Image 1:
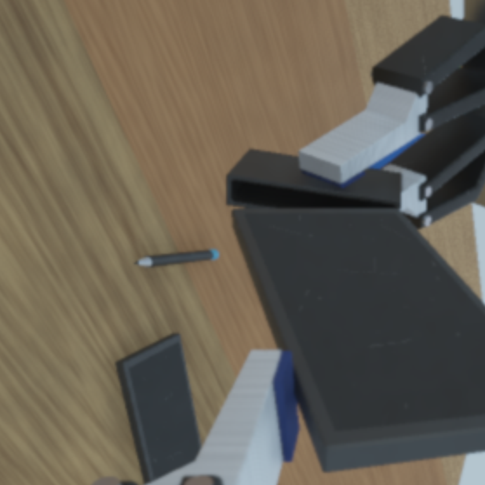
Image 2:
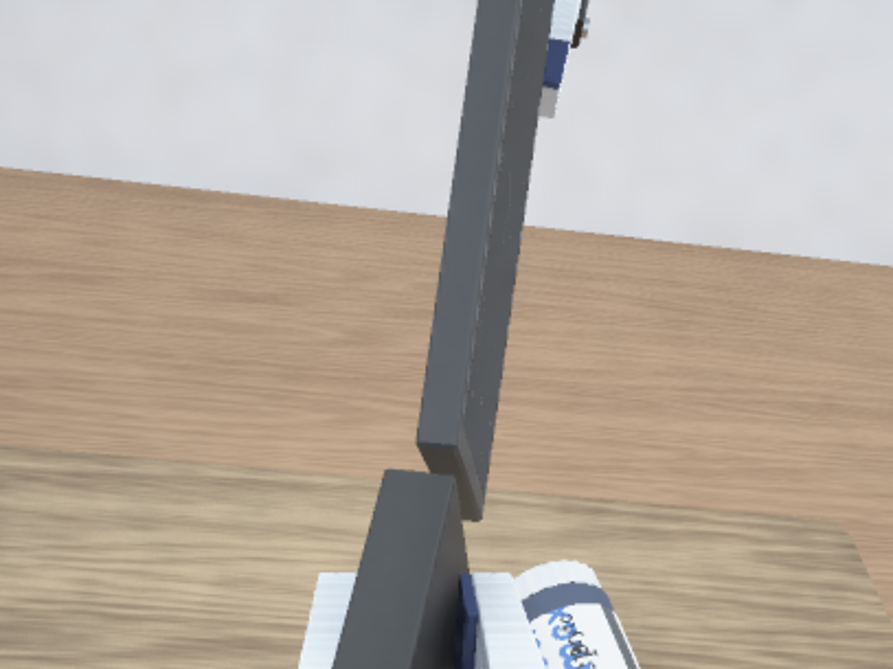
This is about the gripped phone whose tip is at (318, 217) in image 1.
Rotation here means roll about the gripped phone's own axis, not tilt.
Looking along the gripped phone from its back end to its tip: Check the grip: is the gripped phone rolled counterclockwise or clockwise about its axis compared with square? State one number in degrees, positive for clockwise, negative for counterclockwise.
8
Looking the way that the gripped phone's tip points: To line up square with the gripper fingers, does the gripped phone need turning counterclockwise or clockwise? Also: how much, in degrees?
8° counterclockwise
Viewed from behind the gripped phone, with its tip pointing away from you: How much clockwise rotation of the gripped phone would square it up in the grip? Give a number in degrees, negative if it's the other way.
-8
